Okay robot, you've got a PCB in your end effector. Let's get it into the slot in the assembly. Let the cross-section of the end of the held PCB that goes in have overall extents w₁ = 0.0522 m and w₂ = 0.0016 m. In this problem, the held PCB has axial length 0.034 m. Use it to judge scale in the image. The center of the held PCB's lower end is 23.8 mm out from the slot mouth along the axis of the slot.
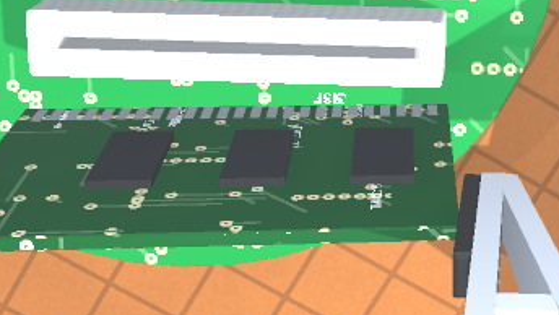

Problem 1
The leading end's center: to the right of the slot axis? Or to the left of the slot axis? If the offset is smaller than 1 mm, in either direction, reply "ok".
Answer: Right
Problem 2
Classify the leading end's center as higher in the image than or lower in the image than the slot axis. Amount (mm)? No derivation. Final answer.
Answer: 0 mm
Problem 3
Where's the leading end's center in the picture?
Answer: [241, 111]
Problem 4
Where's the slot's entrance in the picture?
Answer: [235, 49]
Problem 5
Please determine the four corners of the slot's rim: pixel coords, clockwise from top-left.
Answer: [57, 37], [412, 48], [412, 60], [57, 50]
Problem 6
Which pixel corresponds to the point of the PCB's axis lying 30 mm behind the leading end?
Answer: [203, 223]
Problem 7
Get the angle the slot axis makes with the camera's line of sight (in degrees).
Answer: 23 deg
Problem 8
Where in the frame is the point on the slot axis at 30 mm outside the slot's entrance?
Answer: [173, 129]
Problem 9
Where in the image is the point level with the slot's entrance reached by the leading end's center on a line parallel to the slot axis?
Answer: [281, 50]
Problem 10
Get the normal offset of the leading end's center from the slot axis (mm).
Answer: 7 mm
